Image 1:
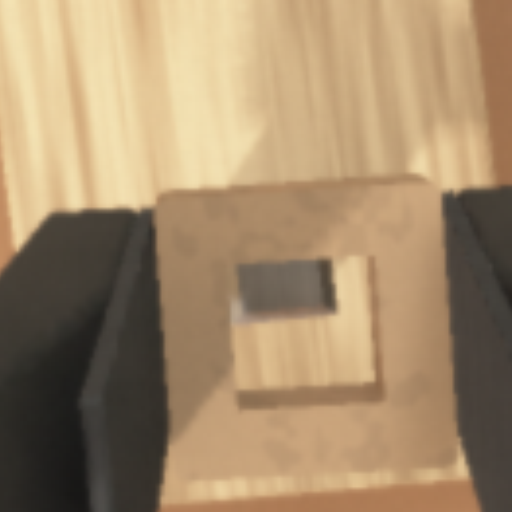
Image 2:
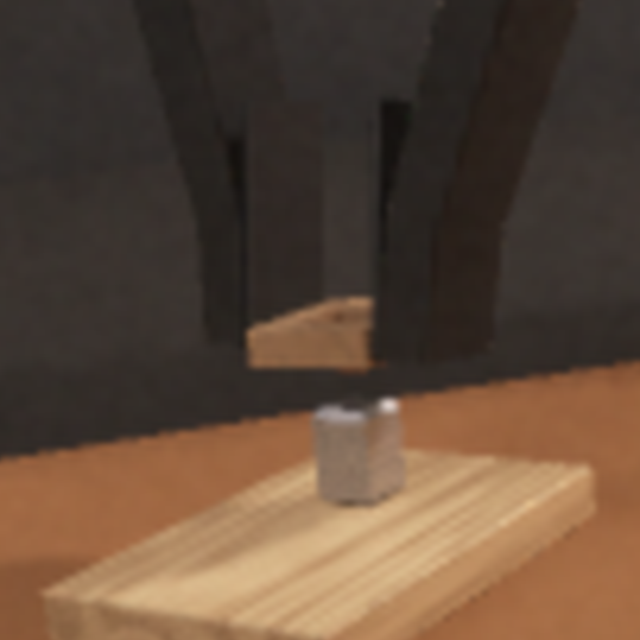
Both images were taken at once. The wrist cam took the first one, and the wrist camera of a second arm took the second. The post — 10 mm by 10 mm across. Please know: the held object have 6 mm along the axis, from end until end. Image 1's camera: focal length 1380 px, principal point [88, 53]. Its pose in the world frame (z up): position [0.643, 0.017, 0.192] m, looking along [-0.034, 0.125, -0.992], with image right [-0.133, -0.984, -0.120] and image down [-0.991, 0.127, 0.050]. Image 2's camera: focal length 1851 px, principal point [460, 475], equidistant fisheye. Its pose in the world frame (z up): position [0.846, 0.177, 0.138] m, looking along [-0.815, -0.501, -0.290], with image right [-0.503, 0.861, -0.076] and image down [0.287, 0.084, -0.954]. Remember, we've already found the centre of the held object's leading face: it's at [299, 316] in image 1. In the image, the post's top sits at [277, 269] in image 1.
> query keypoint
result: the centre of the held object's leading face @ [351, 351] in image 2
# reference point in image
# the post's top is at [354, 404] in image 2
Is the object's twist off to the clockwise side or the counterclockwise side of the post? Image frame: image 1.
clockwise
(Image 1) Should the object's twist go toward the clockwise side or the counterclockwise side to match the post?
counterclockwise
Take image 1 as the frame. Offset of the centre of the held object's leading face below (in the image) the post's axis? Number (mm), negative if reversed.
2.4
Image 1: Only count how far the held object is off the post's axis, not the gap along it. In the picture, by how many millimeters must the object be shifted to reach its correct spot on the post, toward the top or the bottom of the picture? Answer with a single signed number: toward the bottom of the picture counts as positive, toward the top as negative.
-2.4 mm
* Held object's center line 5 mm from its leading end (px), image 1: [305, 330]
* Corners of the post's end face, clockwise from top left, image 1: [231, 233], [313, 224], [323, 305], [242, 313]
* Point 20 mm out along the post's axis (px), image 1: [282, 323]
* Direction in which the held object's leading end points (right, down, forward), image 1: [0.06, -0.04, 1.00]
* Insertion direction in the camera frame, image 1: [0.12, -0.05, 0.99]
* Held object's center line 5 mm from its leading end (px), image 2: [347, 319]
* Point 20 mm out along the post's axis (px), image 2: [342, 278]
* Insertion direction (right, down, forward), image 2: [0.08, 0.95, 0.29]
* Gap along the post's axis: 7.8 mm
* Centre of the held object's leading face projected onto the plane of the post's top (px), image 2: [356, 399]
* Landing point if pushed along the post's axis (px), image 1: [296, 296]
